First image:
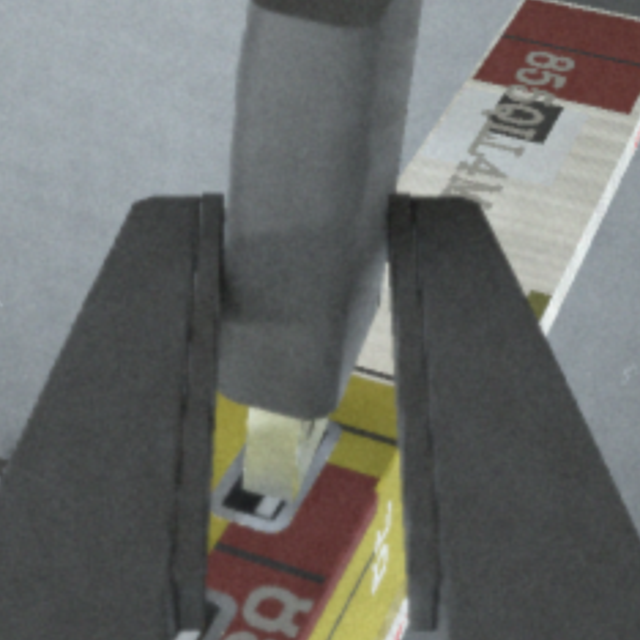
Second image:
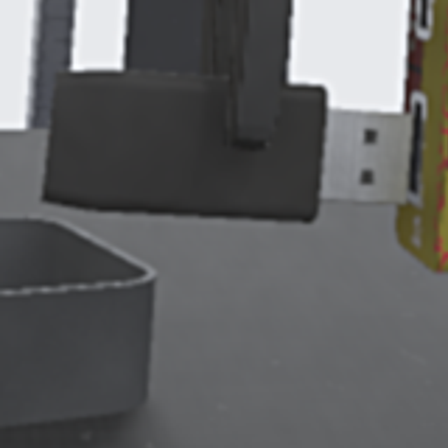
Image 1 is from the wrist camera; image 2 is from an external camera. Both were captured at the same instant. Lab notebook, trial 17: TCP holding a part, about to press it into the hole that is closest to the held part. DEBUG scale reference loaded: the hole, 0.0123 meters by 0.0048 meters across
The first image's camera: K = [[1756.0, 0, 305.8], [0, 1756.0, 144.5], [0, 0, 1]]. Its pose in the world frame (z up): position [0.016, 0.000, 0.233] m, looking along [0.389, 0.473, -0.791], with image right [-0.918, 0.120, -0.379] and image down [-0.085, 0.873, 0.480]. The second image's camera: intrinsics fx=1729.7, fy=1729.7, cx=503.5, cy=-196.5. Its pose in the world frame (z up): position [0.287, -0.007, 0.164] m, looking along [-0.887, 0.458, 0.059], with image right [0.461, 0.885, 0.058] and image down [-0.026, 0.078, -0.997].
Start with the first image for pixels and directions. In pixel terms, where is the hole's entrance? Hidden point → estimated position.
(276, 467)
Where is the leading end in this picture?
(288, 448)
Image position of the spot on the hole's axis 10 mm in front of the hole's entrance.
(279, 374)
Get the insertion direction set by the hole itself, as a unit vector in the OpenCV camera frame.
[-0.03, 0.85, 0.53]
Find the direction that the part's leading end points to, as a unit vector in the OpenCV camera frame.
[-0.08, 0.81, 0.58]
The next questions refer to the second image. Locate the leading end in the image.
(407, 158)
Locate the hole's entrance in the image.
(416, 147)
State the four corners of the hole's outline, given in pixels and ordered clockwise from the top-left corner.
(414, 99), (423, 104), (418, 197), (408, 190)
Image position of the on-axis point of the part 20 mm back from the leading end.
(259, 149)
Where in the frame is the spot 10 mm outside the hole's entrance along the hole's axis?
(343, 146)
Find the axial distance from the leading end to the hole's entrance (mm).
1.0
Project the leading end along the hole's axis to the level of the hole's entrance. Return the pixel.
(414, 158)
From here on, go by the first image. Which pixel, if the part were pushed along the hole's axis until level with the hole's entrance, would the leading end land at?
(288, 457)
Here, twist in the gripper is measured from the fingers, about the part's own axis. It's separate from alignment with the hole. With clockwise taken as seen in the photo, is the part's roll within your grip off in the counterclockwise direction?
No
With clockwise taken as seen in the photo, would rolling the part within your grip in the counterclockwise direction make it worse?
No
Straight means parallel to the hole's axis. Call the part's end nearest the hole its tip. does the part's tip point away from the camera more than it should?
yes
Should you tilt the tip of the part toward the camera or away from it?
toward
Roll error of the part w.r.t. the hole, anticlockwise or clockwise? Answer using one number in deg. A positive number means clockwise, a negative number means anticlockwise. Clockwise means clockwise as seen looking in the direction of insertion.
-5.9
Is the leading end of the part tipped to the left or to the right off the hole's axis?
left
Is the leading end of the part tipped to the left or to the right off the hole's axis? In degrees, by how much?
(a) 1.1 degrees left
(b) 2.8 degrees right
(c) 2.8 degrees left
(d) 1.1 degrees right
c
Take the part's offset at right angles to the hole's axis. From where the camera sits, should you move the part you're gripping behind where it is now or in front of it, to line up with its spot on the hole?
In front
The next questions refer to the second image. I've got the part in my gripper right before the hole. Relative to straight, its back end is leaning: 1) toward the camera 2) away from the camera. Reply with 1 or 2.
2
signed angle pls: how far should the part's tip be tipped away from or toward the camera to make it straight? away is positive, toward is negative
+3.6°
